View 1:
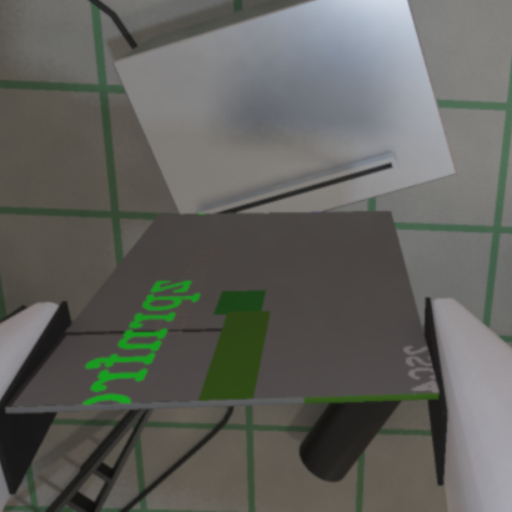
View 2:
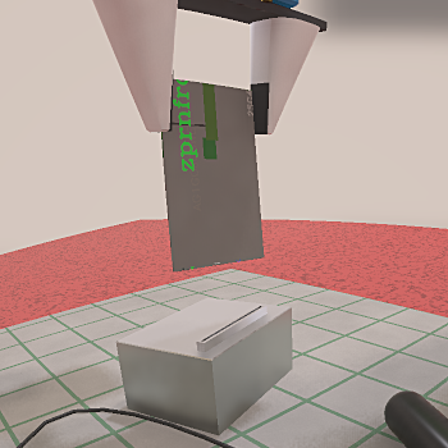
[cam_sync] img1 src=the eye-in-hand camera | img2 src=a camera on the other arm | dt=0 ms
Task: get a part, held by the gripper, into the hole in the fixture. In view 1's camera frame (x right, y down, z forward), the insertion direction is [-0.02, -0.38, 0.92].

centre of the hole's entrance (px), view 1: (295,192)
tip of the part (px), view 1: (276,214)
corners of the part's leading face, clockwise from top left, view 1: (165,213), (385,210), (385,214), (165,217)
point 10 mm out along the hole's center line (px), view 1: (291,206)
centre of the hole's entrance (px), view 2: (235,321)
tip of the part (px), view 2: (222,264)
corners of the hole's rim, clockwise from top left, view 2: (201,340), (260,306), (262,306), (204,340)
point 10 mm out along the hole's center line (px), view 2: (233,301)
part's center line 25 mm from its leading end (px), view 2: (217,210)
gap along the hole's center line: 27.5 mm
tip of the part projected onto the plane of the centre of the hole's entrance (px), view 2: (225,320)
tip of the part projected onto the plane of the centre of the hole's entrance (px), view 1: (289,174)
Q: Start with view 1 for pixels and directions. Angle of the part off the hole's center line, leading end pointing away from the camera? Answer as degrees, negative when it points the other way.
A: 7
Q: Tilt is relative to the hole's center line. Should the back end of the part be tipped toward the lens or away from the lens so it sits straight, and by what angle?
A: Away from the lens, 7°
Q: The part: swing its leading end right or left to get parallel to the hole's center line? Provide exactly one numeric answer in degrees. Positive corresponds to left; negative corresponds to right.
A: -1
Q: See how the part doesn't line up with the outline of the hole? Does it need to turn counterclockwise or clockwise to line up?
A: counterclockwise
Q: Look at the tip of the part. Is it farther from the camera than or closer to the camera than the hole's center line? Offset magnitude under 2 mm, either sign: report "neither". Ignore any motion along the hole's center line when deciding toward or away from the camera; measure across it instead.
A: closer
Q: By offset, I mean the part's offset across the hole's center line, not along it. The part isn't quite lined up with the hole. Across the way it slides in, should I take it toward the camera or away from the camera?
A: away
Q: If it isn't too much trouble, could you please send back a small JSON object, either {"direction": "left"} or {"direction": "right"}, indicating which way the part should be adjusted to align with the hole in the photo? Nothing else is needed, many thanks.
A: {"direction": "right"}
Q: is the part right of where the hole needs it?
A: no
